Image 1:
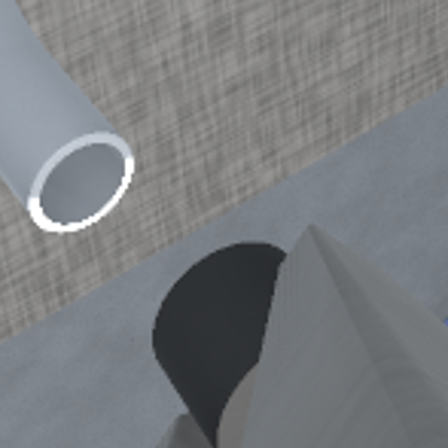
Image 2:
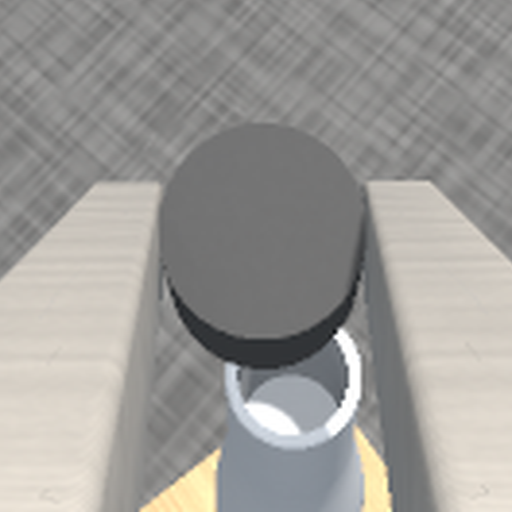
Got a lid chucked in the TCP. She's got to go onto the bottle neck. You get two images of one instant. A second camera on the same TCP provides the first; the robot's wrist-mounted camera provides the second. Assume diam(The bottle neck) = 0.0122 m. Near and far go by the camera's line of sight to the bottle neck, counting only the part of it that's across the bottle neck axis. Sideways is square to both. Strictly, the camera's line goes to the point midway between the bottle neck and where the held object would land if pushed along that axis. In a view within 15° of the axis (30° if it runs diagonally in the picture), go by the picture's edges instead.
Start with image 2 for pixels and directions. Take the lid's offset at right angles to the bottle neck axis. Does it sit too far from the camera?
Yes.

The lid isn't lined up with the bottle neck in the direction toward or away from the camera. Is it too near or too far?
Too far

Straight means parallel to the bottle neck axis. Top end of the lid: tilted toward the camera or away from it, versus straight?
Toward

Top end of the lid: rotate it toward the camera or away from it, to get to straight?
Away

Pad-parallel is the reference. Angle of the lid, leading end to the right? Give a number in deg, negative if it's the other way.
0
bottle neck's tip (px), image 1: (83, 184)
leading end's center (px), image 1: (226, 311)
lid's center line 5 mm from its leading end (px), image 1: (251, 345)
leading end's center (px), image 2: (263, 266)
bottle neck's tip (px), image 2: (293, 374)
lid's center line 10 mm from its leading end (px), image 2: (262, 238)
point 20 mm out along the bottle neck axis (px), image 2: (296, 295)
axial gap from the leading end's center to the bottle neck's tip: 23.1 mm
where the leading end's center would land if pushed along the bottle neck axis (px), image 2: (264, 360)
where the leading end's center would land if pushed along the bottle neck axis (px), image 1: (105, 166)
